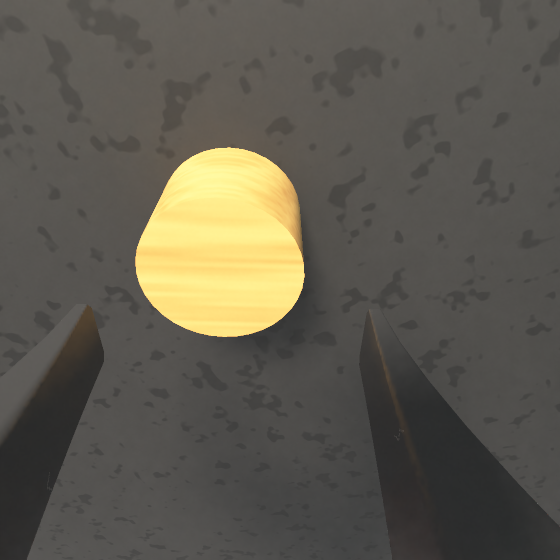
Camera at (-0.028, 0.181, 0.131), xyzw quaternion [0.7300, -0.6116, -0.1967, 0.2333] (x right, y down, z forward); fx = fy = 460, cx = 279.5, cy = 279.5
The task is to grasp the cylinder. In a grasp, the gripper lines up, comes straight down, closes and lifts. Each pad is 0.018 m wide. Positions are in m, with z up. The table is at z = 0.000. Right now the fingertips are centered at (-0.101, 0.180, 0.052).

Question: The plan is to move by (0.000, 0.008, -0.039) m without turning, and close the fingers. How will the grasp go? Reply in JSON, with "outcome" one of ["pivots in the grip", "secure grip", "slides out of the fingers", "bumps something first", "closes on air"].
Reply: {"outcome": "secure grip"}

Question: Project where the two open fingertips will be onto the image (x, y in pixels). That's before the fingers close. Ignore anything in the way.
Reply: (112, 239) and (317, 243)

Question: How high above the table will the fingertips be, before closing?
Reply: 0.014 m
